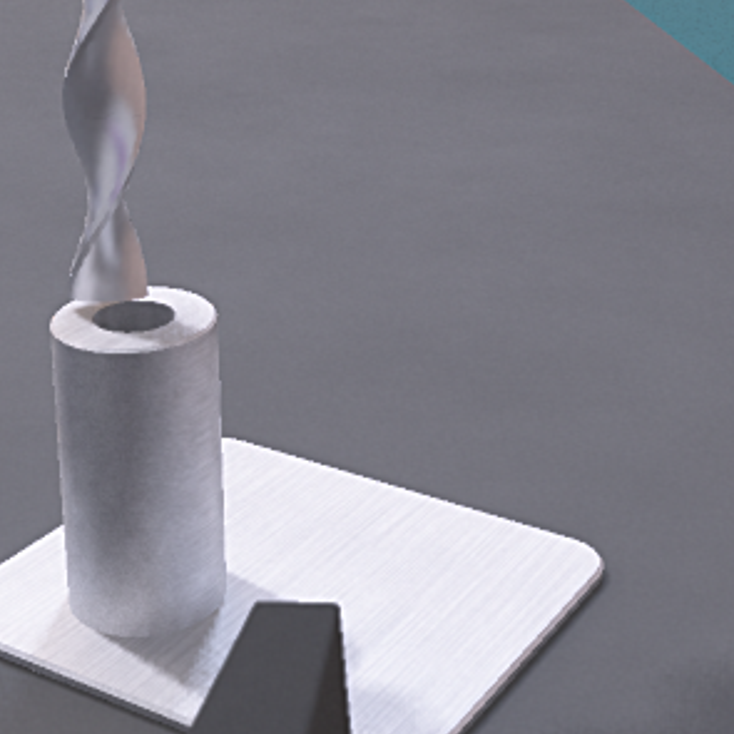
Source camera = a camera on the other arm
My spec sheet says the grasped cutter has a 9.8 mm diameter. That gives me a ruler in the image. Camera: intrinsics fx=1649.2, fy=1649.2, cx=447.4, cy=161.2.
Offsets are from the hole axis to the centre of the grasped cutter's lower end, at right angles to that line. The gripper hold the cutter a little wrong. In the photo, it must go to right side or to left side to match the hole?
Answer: Right side
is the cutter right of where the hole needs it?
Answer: no
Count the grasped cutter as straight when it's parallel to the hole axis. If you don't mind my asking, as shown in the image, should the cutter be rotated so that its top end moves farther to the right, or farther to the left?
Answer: Its top end should move 2° farther to the left.
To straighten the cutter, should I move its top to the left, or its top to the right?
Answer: Top to the left
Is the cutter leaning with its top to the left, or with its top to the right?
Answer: Top to the right
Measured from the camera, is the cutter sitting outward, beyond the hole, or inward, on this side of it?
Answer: Outward
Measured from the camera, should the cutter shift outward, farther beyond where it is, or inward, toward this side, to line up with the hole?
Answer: Inward
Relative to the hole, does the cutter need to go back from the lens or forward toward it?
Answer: Forward toward the lens, 4 mm.
